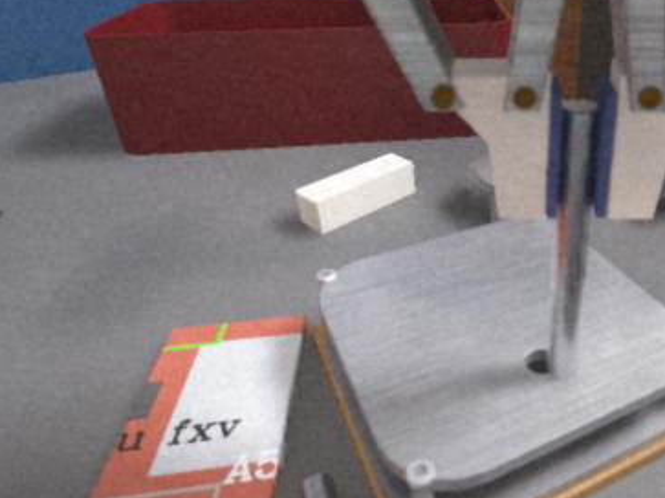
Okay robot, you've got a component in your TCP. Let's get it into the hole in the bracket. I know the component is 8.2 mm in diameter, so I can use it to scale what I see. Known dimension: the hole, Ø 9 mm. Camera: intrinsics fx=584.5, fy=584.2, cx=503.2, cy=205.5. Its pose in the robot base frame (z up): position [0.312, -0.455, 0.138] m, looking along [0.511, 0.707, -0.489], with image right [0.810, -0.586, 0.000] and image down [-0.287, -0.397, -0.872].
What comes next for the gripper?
Move the component 6 mm left and 2 mm away from the camera. Then guide it straight in.
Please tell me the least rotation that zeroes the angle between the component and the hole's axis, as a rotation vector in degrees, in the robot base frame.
[0, 0, 0]
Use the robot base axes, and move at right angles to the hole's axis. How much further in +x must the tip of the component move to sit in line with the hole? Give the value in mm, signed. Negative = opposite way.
-3
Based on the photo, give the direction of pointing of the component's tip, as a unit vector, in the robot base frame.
[0.00, 0.00, -1.00]
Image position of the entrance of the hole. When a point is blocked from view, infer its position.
(541, 360)
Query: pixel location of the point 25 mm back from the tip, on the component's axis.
(567, 290)
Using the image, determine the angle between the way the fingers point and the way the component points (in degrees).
1°
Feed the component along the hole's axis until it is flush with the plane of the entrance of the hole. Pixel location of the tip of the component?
(562, 367)
